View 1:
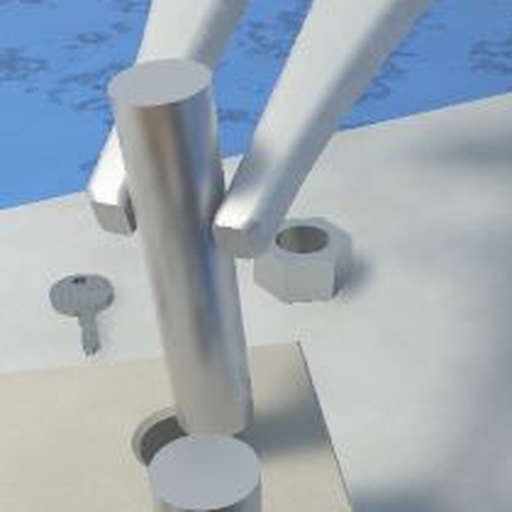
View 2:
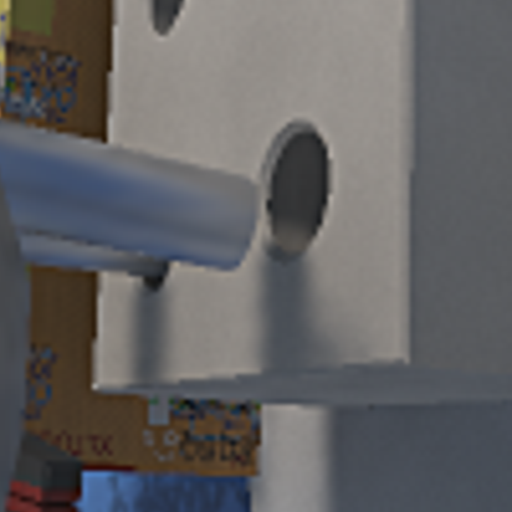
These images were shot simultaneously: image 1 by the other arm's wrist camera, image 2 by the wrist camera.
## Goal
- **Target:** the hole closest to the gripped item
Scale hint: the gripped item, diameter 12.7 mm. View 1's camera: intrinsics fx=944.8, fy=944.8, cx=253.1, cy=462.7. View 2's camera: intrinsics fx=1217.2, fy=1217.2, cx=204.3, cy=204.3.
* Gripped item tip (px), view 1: (215, 412)
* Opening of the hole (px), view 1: (187, 439)
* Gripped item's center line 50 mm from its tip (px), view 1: (166, 121)
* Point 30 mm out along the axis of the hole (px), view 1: (173, 286)
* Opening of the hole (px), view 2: (290, 190)
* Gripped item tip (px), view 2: (235, 223)
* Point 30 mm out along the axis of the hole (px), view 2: (77, 157)
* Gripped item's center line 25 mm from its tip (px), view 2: (52, 184)
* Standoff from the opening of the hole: 7 mm
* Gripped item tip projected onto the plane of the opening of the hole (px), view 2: (281, 229)
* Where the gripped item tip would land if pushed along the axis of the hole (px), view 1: (217, 443)
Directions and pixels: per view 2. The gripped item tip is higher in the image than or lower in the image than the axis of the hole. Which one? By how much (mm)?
Lower, 5 mm
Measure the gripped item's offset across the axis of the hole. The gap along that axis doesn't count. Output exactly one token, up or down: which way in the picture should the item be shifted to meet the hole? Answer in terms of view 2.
up
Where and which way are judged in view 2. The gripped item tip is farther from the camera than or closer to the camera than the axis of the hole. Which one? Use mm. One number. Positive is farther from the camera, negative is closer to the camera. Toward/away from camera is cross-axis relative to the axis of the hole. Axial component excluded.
+1
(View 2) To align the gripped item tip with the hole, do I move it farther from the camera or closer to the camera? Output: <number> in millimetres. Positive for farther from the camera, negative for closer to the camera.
-1
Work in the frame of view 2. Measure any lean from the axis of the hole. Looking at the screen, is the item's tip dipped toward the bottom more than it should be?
Yes
